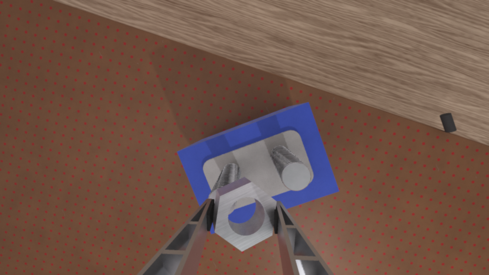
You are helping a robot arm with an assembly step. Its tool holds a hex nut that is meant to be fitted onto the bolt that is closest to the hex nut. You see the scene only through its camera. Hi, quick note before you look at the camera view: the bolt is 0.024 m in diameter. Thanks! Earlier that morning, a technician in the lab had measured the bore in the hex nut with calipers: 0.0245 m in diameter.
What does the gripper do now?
Tilt the hex nut's back end 13.1° left and 11.6° to the far side, pivoting on its leading end. Move the hex nut 14.6 mm left and 5.8 mm to the far side. Then guide it straight on.
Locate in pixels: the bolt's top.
[221, 203]
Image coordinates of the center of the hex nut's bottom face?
[240, 206]
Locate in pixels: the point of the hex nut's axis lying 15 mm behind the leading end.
[244, 213]
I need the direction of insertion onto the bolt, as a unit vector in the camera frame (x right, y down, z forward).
[0.04, -0.11, 0.99]
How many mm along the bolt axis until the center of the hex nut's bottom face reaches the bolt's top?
10.9 mm
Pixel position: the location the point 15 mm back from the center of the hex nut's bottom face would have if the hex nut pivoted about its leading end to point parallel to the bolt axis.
[238, 216]
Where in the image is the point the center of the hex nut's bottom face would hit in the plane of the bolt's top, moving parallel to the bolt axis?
[240, 200]
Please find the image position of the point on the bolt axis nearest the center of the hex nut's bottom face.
[219, 209]
